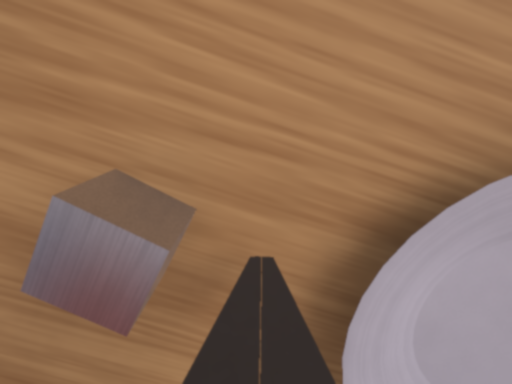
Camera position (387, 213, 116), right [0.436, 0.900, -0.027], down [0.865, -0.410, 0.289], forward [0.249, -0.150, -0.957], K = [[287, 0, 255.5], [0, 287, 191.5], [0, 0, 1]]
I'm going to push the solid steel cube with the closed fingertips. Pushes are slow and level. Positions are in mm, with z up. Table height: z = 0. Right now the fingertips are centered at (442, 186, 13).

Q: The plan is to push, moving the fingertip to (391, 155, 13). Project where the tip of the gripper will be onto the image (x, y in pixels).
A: (128, 186)

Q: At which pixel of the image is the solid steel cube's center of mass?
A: (120, 244)

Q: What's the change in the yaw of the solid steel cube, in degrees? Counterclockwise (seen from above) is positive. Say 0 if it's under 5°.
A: 58

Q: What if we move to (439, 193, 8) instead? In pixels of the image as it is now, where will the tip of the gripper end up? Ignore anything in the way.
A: (274, 246)

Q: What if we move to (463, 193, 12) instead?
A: (297, 296)
